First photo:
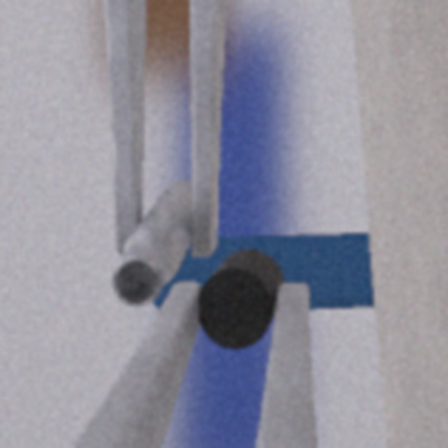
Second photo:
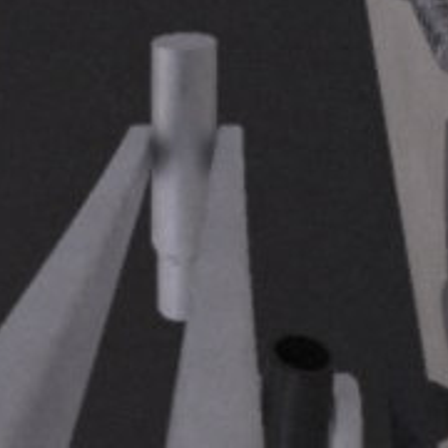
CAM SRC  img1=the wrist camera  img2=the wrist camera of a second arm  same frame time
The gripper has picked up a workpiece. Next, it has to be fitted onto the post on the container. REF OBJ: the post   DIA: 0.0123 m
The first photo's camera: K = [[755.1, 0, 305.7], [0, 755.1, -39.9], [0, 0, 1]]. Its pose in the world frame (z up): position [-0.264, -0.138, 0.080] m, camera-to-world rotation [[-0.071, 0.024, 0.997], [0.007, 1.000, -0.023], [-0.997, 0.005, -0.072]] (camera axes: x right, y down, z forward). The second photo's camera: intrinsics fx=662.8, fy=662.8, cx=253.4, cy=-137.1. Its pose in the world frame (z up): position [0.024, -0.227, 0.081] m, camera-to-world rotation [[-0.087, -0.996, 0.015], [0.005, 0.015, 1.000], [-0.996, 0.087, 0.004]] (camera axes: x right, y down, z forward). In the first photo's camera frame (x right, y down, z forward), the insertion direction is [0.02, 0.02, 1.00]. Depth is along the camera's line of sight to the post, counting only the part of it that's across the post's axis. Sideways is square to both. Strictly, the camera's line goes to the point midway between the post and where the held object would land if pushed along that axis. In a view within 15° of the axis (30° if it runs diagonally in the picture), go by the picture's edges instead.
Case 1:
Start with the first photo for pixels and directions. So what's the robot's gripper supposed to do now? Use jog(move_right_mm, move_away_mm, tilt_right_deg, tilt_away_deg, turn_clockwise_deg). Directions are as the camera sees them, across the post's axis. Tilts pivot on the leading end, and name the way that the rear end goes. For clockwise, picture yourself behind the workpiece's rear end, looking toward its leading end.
jog(-24.9, 13.7, 8, 3, 0)
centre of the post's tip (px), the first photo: (136, 282)
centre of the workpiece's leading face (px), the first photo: (250, 285)
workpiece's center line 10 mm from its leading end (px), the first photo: (240, 299)
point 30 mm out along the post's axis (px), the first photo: (101, 342)
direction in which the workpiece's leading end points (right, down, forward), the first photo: [0.13, 0.12, 0.98]
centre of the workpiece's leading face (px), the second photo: (302, 352)
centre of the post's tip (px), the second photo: (184, 304)
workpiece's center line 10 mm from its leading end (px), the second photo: (297, 398)
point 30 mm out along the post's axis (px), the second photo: (183, 430)
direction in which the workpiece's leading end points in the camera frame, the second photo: [0.12, -0.99, 0.11]
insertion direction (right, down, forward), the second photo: [0.00, -1.00, 0.01]
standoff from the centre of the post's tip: 9 mm
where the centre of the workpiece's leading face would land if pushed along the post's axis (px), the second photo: (302, 312)
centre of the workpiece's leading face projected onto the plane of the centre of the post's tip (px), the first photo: (253, 269)
